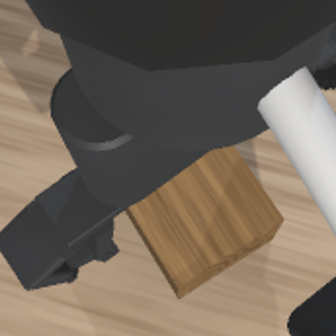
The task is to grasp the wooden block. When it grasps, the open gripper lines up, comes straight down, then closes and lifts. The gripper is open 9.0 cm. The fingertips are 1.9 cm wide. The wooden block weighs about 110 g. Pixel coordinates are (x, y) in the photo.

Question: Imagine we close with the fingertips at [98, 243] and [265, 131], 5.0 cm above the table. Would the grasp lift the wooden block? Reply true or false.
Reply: false
